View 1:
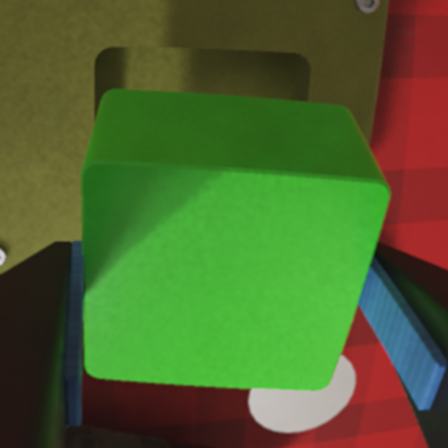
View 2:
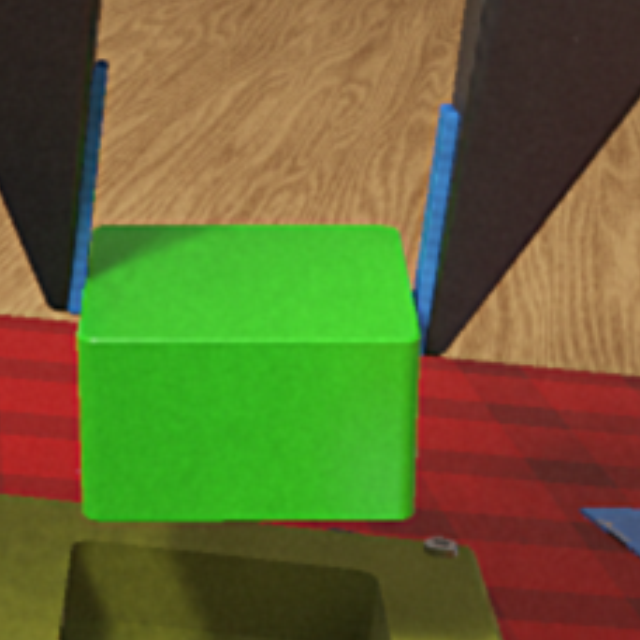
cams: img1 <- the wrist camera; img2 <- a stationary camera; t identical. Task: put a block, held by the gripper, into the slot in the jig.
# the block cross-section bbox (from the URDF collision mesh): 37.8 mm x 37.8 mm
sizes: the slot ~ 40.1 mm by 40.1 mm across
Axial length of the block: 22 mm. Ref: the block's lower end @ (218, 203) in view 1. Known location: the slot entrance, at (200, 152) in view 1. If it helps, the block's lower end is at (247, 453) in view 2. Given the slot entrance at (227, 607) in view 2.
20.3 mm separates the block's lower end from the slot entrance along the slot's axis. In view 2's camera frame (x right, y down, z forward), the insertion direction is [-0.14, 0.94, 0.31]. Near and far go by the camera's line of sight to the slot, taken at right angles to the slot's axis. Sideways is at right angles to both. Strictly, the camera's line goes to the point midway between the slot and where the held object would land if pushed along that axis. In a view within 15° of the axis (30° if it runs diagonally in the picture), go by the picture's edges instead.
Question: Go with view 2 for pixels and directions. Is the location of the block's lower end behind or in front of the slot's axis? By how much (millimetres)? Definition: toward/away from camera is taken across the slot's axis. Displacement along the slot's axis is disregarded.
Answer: in front, 1 mm
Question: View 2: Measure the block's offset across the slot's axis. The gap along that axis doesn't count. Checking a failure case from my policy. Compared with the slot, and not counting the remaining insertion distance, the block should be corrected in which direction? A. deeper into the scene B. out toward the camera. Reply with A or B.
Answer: A
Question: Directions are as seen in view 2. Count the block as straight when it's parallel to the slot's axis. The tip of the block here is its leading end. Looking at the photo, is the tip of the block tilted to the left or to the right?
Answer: To the right.
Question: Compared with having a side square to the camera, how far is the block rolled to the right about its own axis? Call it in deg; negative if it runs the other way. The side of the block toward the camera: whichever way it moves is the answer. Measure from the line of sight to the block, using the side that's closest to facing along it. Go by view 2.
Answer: 1
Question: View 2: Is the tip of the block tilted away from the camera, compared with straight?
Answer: Yes
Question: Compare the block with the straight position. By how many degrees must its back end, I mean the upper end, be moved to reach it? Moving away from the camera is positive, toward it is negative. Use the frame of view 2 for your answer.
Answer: +9°
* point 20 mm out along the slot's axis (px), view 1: (219, 195)
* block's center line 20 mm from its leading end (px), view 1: (223, 282)
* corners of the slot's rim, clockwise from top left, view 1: (94, 46), (312, 54), (287, 246), (94, 246)
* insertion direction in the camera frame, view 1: [0.00, -0.47, 0.88]
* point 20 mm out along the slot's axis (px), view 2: (247, 453)
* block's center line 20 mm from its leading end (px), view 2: (247, 297)
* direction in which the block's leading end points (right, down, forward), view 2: [-0.02, 0.89, 0.45]
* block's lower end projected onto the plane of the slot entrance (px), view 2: (227, 610)
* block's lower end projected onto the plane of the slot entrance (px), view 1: (199, 158)
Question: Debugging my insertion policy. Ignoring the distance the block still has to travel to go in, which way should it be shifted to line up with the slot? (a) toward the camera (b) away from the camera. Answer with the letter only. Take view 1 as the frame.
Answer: a
